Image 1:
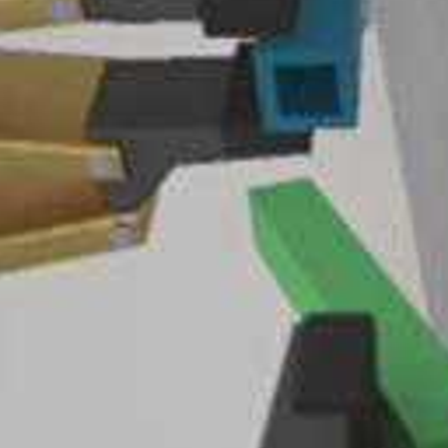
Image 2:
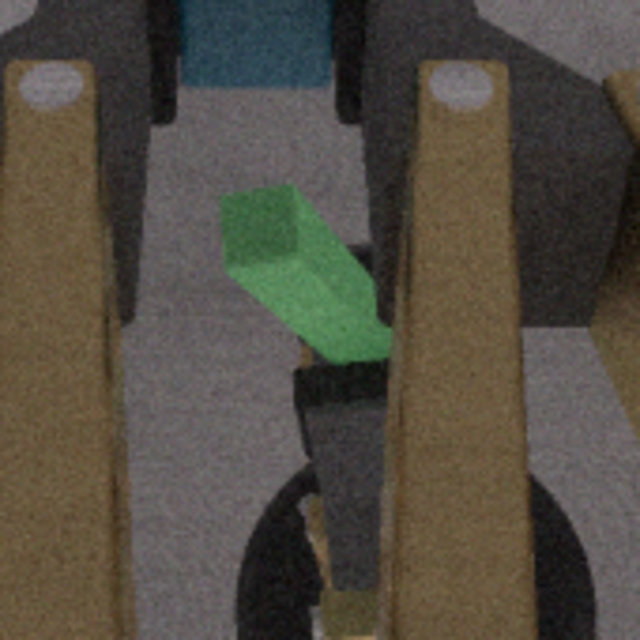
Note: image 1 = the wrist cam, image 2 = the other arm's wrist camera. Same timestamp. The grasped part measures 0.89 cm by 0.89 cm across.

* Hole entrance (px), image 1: (307, 91)
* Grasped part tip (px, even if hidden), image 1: (281, 210)
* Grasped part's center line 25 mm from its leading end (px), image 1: (332, 283)
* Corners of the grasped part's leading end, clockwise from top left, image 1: (249, 189), (305, 179), (311, 231), (257, 242)
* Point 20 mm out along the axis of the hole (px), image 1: (299, 171)
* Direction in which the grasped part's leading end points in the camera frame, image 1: [-0.37, -0.44, 0.82]
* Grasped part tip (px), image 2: (257, 225)
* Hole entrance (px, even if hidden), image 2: (256, 35)
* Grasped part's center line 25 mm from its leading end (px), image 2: (308, 277)
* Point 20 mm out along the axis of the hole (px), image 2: (256, 161)
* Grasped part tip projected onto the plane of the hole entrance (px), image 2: (257, 49)
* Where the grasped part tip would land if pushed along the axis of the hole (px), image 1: (294, 90)

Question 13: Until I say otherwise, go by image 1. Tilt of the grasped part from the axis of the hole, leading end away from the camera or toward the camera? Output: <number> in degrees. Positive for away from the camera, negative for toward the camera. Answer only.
20

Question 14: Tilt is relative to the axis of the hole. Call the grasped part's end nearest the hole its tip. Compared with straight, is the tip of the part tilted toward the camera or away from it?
The tip is tilted 20° away from the camera.

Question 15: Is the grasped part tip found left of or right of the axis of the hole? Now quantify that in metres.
0.002 m left

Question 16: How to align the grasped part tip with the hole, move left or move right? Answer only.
Right

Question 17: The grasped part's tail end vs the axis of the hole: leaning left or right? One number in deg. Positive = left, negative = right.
-17

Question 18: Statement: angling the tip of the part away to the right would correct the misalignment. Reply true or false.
true

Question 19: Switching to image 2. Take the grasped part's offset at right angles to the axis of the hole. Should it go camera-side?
No.

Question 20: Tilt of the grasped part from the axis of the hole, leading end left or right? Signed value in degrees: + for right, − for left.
-15

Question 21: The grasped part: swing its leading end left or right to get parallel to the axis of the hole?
Right
